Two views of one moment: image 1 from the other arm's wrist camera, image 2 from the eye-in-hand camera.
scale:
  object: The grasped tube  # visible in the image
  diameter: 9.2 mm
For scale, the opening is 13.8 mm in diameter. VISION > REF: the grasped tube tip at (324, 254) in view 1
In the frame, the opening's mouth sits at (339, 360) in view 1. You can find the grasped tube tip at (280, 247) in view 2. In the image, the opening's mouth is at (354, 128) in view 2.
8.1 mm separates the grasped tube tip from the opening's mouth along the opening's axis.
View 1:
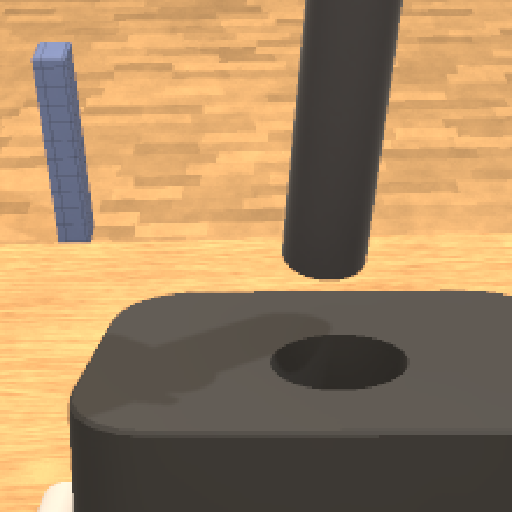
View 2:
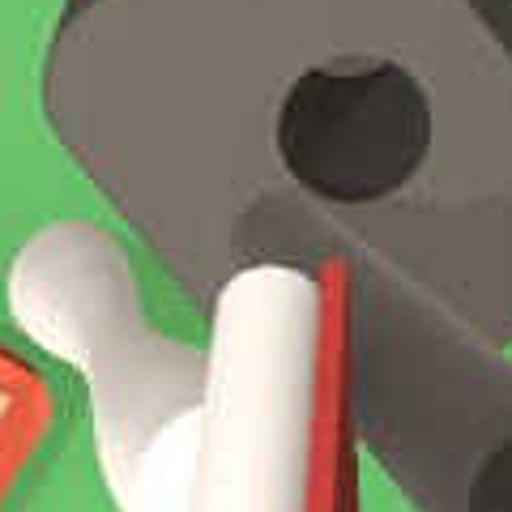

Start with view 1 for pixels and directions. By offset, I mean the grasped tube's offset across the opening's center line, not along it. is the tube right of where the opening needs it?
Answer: no

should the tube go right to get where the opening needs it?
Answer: yes

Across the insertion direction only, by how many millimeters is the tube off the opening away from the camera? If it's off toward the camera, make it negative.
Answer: +9.4 mm

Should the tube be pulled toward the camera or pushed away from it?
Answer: pulled

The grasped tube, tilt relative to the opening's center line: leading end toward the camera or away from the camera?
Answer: Away

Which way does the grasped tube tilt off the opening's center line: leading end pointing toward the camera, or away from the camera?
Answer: Away

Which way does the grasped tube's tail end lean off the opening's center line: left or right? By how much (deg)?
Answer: Right, 6 degrees
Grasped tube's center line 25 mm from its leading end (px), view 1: (348, 42)
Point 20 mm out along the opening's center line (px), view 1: (337, 164)
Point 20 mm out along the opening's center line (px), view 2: (361, 231)
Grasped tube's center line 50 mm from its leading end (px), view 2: (422, 390)
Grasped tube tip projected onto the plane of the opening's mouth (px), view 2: (281, 205)
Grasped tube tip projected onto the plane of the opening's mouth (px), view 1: (324, 326)
